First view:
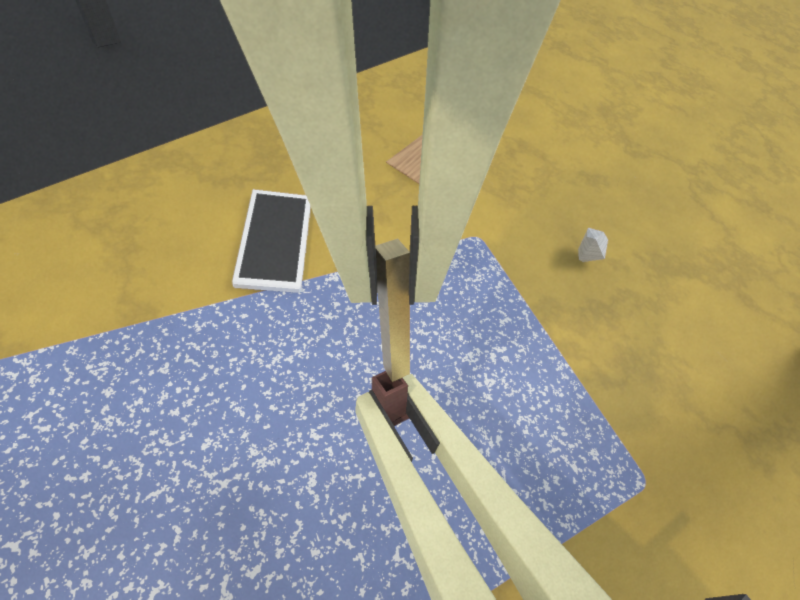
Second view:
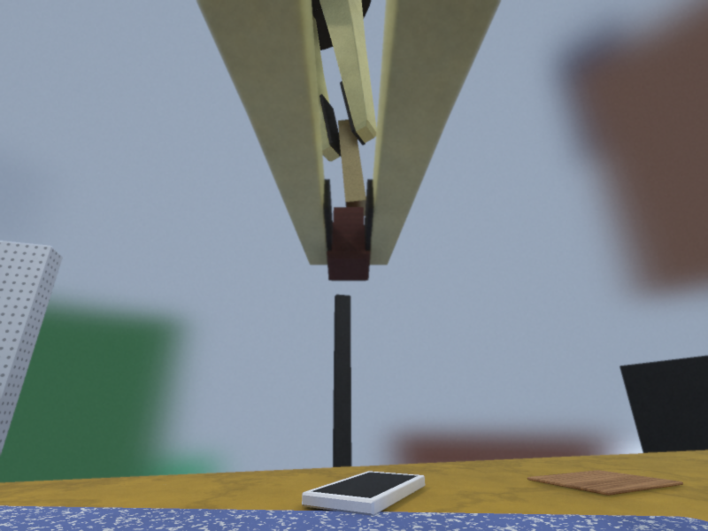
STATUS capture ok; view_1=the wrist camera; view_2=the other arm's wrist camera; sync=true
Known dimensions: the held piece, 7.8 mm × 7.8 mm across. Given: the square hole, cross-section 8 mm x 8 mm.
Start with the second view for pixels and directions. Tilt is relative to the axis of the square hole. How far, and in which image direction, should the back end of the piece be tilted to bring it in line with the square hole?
4° to the right

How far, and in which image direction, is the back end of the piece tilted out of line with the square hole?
4° to the left

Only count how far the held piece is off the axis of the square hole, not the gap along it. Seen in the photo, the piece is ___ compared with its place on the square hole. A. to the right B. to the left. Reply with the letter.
A

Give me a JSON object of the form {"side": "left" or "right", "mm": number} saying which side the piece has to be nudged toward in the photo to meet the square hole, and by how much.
{"side": "left", "mm": 3}

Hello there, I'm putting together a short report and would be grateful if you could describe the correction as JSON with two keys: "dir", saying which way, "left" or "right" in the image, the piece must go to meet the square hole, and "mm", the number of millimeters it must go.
{"dir": "left", "mm": 3}
